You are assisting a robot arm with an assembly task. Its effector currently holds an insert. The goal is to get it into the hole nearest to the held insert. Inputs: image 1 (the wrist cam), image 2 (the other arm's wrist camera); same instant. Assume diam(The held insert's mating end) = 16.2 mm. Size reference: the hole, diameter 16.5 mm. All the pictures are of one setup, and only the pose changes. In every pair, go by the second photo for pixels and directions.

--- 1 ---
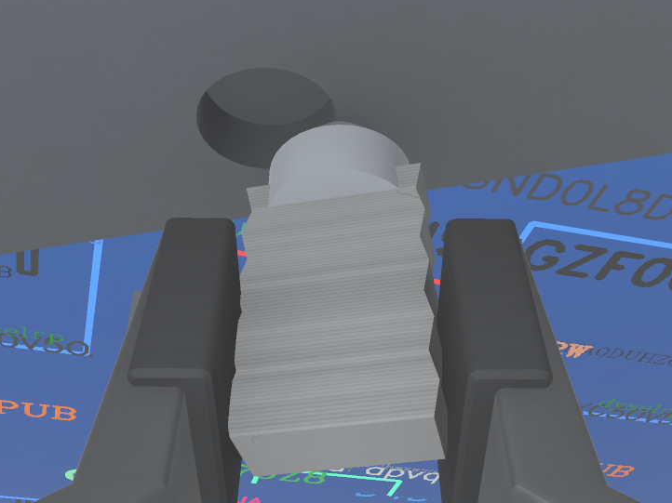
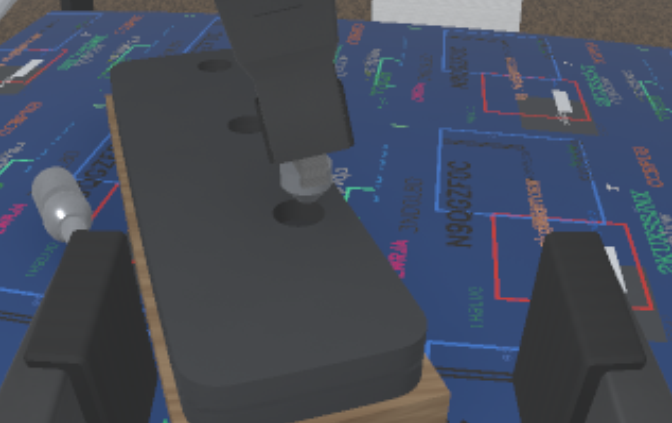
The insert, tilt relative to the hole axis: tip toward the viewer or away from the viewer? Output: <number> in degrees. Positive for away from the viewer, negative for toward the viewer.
1

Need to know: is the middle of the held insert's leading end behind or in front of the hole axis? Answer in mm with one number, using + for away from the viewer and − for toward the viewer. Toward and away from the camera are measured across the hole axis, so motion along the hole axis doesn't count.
8.8

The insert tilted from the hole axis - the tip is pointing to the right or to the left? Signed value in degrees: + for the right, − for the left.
2

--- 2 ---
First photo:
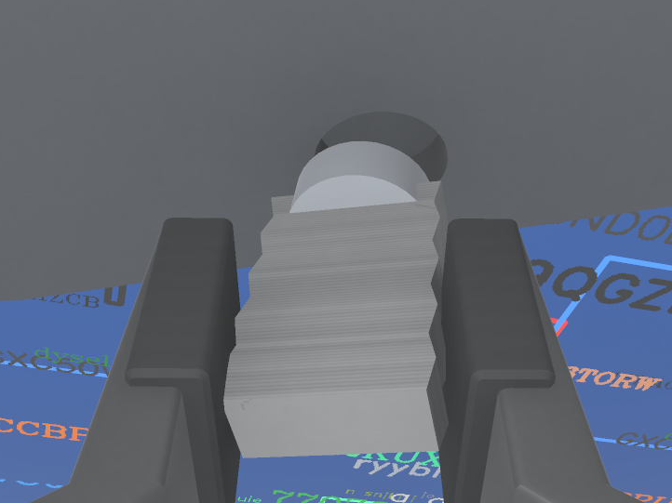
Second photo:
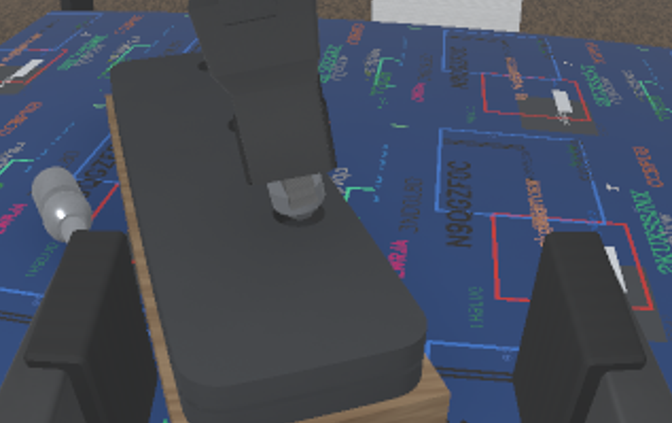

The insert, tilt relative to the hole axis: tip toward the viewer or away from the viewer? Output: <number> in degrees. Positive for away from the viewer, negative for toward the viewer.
7

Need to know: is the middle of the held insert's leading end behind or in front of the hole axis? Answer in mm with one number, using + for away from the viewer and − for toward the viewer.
-1.5

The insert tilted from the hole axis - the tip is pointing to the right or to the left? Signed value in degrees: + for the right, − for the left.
11

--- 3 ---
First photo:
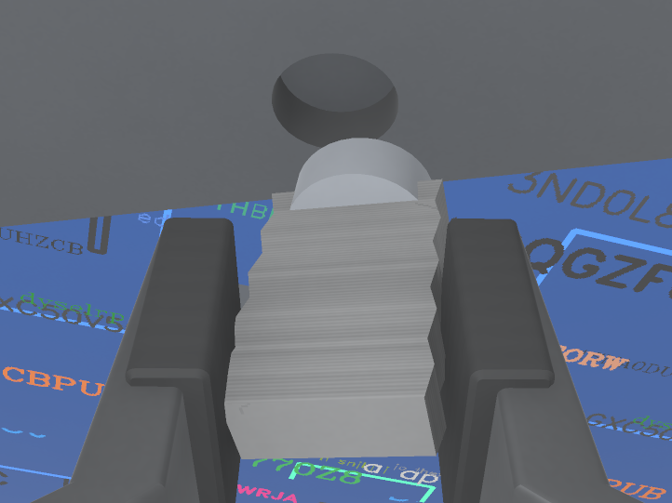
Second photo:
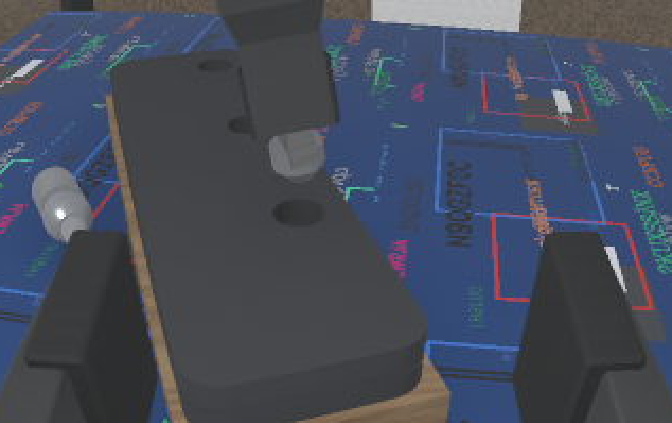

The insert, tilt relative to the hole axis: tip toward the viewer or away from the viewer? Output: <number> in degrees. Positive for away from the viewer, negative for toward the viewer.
4

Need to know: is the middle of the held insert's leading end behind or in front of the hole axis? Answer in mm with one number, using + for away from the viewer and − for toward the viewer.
4.9

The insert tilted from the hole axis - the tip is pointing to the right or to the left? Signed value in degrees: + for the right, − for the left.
9

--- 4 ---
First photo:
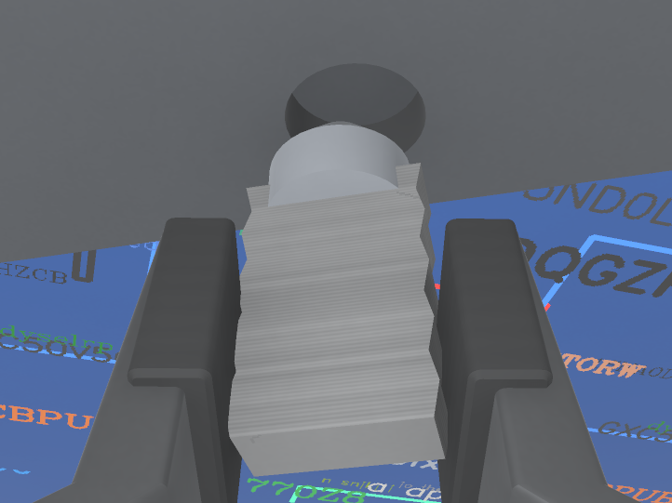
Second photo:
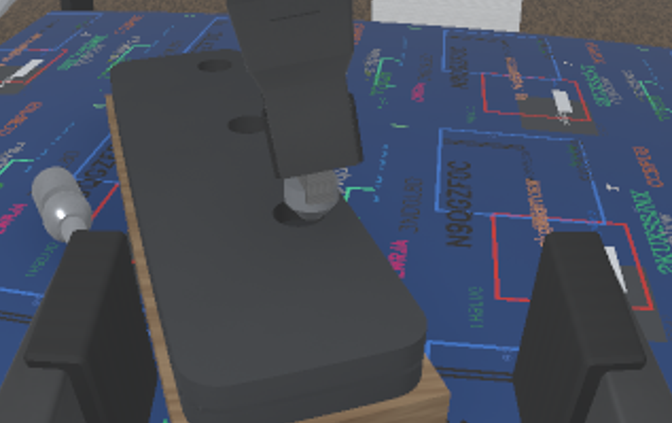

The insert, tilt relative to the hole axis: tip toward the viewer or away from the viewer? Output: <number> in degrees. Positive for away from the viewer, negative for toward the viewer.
0

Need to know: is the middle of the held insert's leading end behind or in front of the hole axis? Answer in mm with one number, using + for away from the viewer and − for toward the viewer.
-1.4

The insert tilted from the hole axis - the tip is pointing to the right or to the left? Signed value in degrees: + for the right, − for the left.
0

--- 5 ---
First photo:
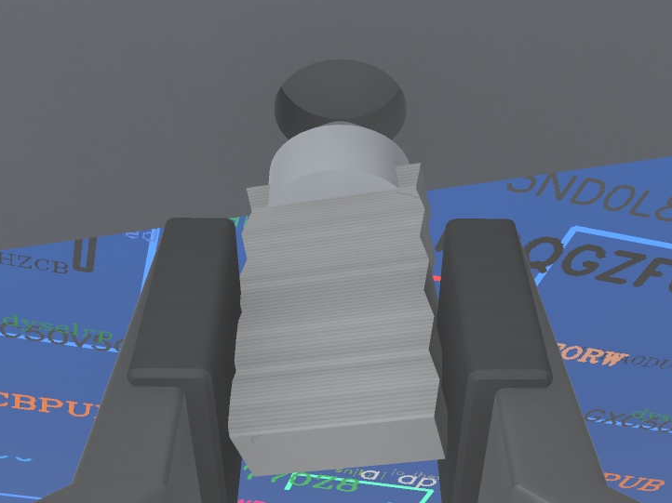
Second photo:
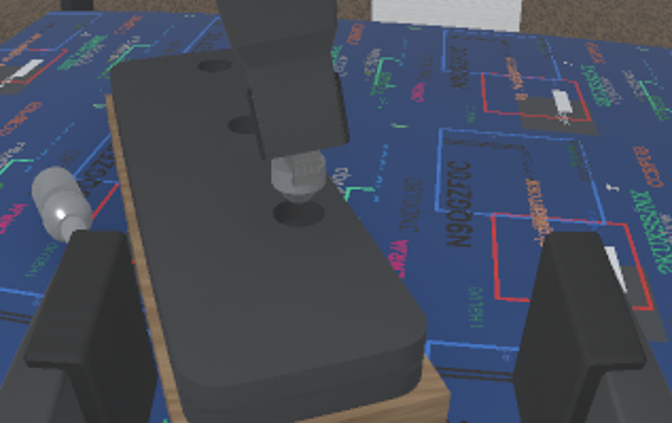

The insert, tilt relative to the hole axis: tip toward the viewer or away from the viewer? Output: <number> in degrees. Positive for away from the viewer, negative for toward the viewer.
0

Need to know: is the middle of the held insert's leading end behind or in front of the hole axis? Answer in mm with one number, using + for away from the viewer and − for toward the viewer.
0.0

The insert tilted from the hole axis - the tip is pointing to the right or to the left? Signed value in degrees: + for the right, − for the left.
0

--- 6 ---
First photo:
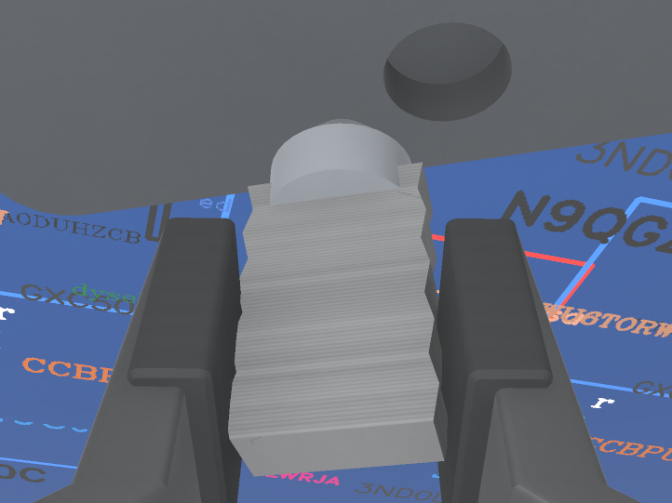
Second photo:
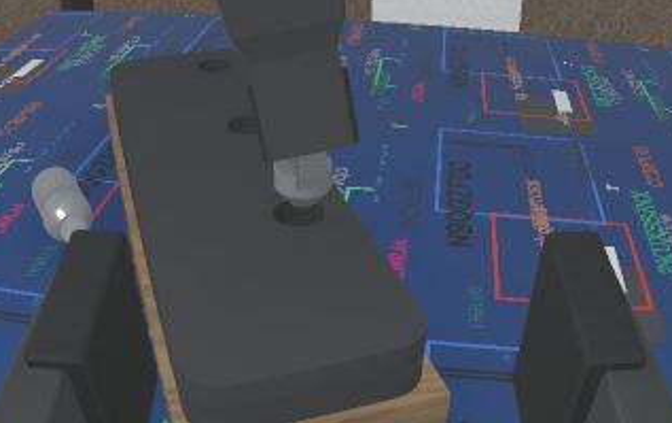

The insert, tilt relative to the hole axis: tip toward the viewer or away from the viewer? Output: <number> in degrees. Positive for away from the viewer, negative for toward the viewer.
0

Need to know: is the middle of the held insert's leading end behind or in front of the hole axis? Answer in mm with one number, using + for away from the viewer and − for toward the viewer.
-13.4

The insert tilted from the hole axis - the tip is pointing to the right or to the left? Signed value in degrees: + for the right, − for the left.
-1
